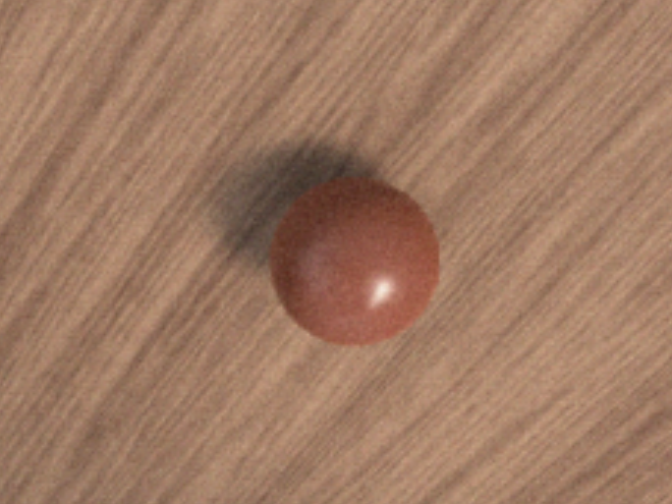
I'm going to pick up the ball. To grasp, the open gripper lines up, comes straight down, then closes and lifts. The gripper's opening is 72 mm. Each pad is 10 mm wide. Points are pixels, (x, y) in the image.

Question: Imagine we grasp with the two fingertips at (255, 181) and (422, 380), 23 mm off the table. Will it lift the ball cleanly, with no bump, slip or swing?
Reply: Yes.
